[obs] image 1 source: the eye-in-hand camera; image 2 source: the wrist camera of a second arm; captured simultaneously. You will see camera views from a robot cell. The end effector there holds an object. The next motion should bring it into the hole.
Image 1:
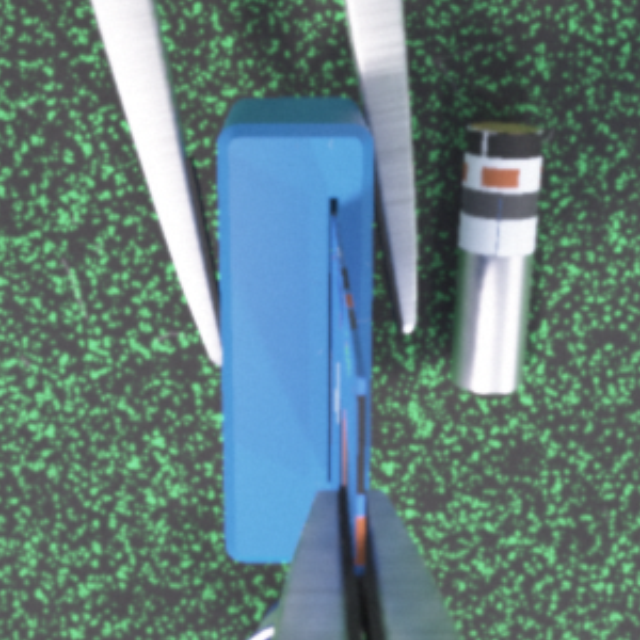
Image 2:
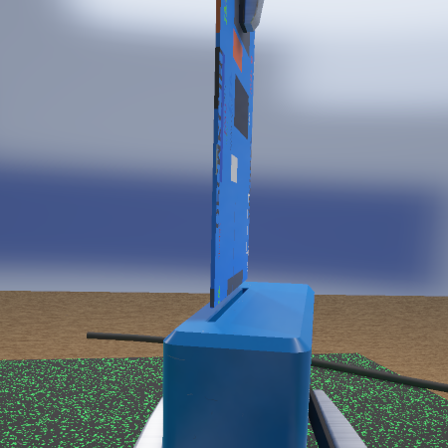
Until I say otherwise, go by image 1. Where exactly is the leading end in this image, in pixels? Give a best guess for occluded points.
(333, 357)
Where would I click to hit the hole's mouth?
(333, 344)
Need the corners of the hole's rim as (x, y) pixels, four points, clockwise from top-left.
(329, 202), (338, 202), (336, 477), (328, 477)
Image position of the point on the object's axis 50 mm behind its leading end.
(345, 472)
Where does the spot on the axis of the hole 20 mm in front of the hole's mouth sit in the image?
(337, 381)
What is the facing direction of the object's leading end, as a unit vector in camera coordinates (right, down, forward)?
[0.00, -0.26, 0.97]
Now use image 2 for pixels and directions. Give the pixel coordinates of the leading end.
(232, 290)
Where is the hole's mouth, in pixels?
(230, 301)
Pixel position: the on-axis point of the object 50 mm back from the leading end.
(237, 86)
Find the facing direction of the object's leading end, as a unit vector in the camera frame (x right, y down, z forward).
[-0.02, 0.99, 0.15]
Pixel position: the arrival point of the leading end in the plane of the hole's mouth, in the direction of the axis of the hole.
(231, 300)
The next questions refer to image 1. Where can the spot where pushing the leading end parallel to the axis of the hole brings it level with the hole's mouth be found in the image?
(333, 352)
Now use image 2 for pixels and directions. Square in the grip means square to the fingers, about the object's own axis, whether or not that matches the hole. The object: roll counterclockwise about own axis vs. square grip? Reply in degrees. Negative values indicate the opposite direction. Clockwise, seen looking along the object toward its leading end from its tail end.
0.0
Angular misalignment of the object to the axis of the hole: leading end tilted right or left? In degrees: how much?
Left, 0.1°
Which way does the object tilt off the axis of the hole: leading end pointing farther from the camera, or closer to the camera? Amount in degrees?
0.0°
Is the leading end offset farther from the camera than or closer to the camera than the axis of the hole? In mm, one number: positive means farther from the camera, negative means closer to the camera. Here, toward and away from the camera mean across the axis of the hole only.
1.6
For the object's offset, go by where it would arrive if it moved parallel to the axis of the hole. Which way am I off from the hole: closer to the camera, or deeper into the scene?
Deeper into the scene.
